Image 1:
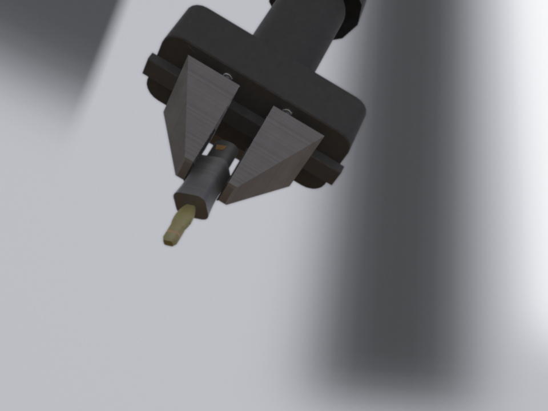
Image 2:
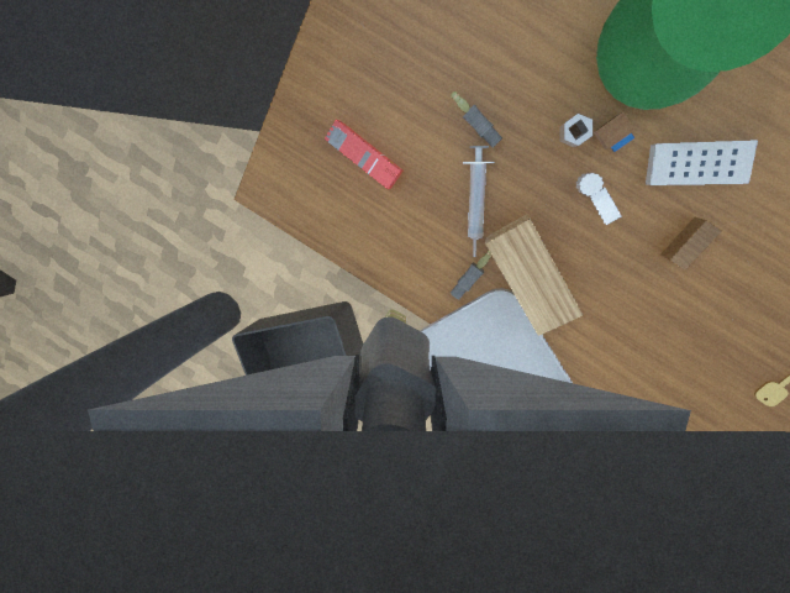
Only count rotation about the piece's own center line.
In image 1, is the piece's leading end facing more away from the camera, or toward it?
toward
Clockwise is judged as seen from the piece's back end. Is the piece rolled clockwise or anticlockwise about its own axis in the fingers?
clockwise
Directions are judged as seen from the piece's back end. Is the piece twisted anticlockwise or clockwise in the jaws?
clockwise
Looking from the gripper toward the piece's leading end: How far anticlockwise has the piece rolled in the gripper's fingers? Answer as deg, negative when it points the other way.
-29.7
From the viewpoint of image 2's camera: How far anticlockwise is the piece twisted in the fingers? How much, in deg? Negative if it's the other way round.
-29.7
